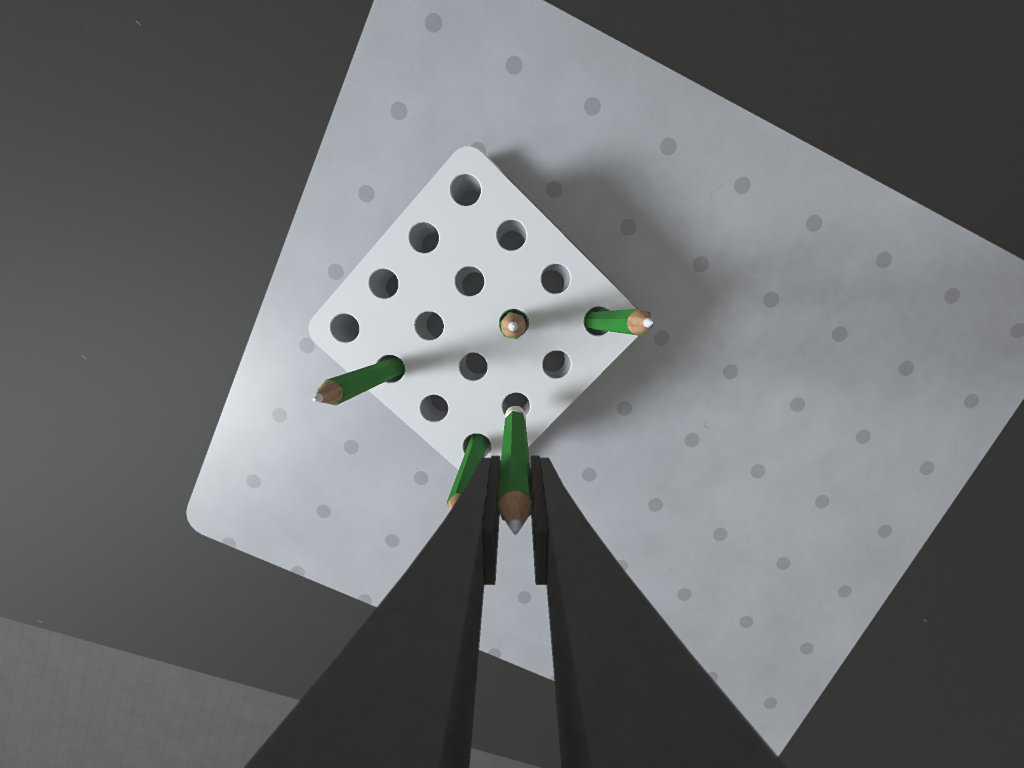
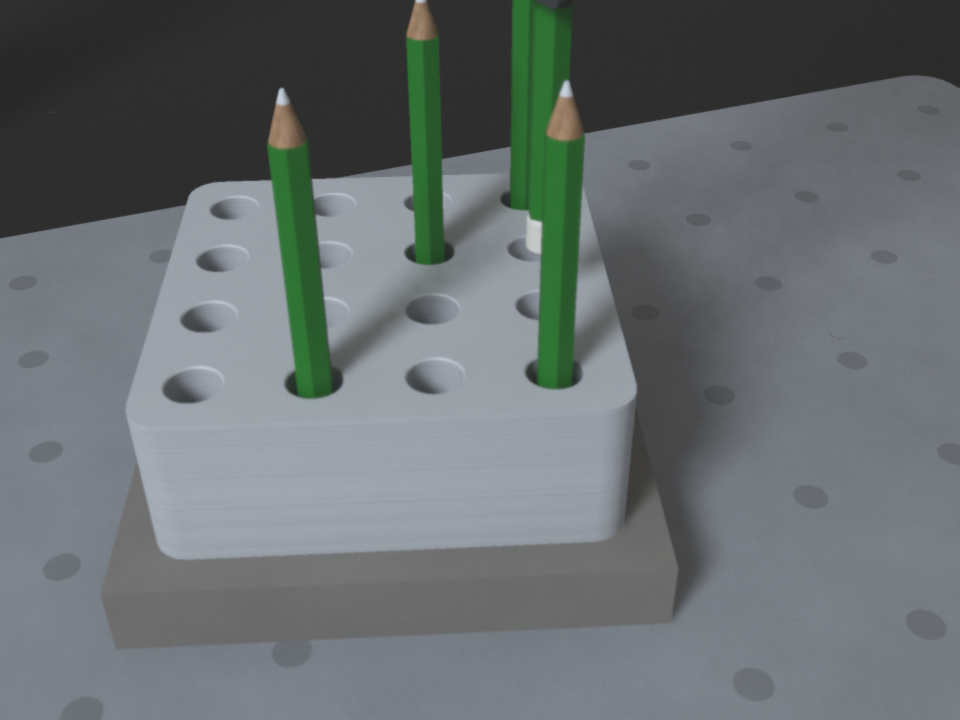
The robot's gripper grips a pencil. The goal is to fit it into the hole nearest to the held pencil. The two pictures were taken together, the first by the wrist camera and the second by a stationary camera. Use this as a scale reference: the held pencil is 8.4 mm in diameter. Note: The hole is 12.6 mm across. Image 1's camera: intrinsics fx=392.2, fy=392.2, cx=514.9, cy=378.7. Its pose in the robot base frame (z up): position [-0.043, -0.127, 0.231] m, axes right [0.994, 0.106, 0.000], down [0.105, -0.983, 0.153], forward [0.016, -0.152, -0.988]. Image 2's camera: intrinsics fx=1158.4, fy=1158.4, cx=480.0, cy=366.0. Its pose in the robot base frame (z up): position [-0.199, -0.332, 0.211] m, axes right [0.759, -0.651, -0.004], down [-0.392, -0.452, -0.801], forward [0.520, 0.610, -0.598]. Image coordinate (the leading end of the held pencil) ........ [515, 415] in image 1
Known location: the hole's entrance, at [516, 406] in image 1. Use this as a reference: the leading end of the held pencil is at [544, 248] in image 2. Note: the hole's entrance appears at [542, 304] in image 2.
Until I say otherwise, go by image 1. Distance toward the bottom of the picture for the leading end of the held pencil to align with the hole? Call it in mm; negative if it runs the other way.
-0.2
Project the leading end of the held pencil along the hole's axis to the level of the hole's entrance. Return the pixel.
[515, 406]
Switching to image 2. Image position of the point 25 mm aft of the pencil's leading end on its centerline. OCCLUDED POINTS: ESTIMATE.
[547, 149]
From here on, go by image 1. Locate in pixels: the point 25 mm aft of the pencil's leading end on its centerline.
[515, 432]
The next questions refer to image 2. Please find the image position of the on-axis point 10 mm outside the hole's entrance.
[543, 269]
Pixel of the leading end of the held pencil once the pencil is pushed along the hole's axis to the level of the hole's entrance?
[542, 305]
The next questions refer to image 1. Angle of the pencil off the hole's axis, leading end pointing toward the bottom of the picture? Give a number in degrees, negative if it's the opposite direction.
0
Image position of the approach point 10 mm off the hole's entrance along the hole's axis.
[516, 411]
